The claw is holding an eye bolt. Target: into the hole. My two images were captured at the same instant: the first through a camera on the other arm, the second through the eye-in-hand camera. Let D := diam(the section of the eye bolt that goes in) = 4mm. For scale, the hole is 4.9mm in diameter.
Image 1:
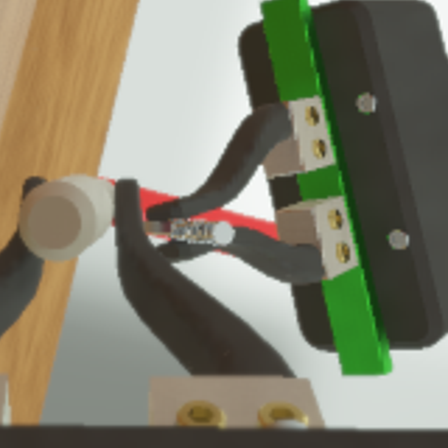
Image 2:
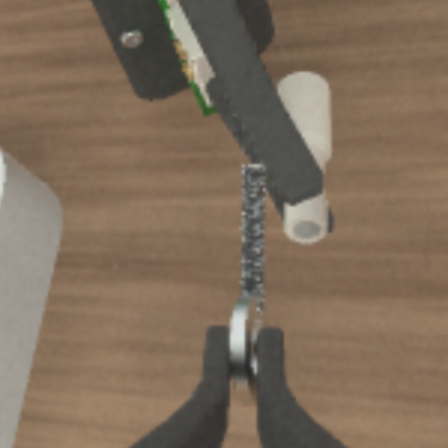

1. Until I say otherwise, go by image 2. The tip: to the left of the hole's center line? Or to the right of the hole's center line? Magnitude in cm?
Left, 0.9 cm
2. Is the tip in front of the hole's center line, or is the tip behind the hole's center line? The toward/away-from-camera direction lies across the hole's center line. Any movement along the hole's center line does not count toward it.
In front
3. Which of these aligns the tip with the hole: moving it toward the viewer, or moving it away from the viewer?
Away
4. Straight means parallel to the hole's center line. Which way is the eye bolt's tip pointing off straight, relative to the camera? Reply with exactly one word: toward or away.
toward
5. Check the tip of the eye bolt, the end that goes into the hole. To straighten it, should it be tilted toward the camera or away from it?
Away from it
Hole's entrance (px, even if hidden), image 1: (97, 200)
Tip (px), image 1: (223, 233)
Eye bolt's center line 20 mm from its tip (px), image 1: (180, 229)
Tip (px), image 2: (254, 167)
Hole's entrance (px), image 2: (306, 229)
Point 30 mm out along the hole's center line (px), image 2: (309, 375)
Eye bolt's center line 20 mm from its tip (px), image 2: (252, 290)
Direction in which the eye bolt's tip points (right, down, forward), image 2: [0.02, -0.97, 0.26]
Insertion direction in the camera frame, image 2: [0.02, -0.77, 0.64]
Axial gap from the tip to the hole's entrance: 0.3 cm
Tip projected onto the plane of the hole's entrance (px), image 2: (254, 152)
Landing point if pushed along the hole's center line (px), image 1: (222, 235)
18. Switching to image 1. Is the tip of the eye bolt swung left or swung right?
It's swung right.
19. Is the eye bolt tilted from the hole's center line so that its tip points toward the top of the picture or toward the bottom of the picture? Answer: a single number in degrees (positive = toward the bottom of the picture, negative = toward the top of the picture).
-4
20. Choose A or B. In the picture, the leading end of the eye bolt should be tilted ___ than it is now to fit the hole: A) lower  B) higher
A
